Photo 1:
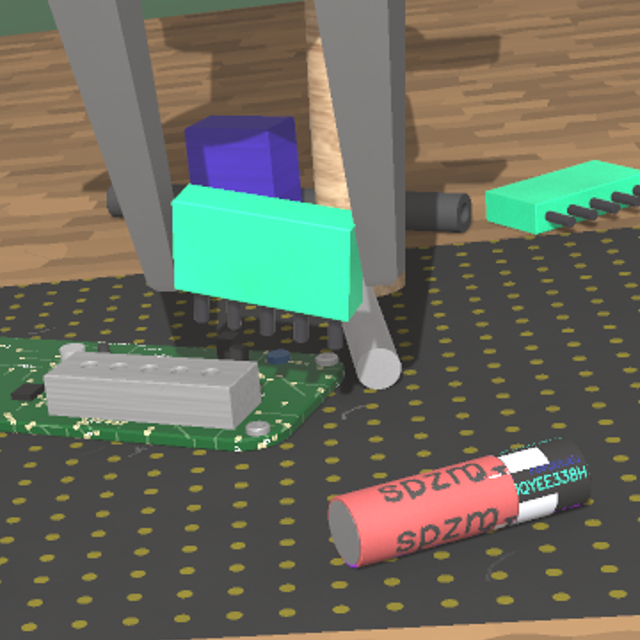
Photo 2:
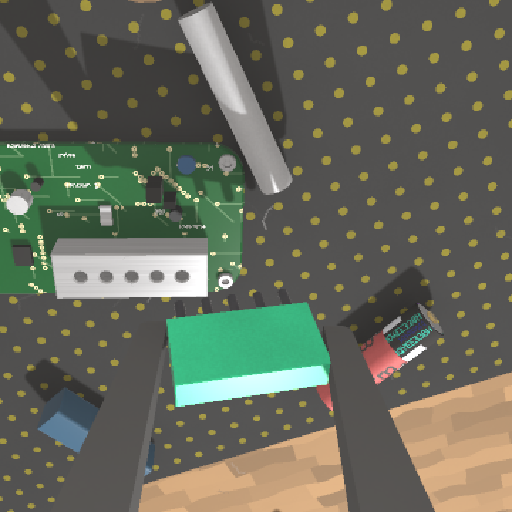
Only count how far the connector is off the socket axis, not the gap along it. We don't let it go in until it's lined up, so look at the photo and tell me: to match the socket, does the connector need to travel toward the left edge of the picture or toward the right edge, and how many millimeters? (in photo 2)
Toward the left edge, 31.5 mm

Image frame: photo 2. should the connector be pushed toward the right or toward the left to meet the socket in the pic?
toward the left

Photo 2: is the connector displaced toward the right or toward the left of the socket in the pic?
toward the right

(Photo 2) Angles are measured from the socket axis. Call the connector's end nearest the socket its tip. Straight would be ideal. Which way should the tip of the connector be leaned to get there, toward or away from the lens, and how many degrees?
Away from the lens, 8°

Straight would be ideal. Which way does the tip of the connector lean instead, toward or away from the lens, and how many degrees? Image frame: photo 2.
Toward the lens, 8°

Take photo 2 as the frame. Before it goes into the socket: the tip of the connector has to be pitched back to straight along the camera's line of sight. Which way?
Away from the lens

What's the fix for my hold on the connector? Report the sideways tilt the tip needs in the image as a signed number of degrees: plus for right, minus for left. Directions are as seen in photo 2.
10°

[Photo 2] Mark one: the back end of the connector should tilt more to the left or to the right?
left
